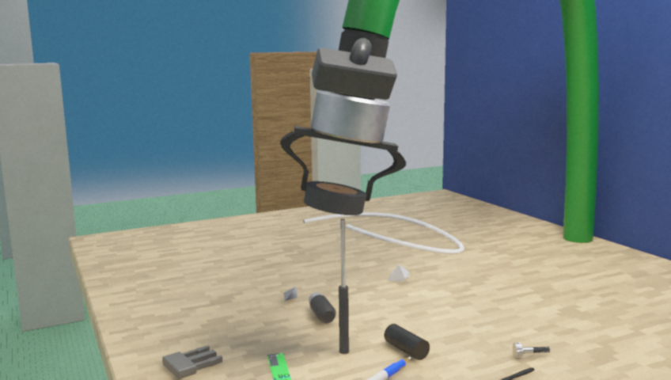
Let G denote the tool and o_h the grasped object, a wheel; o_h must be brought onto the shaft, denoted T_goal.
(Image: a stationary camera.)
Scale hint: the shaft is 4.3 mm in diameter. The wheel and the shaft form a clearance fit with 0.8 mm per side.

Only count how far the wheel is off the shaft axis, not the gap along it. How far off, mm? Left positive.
8.5 mm
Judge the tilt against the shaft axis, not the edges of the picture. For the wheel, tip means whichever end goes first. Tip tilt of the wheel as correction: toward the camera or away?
As correction, the tip should be tilted 2° away from the camera.
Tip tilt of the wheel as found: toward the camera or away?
As found, the tip is tilted 2° toward the camera.
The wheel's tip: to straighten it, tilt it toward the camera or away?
Away, by 2°.
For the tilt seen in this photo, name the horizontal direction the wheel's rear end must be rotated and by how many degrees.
Left, 11°
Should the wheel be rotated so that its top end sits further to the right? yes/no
no
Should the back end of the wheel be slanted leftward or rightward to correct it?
It should be slanted leftward.
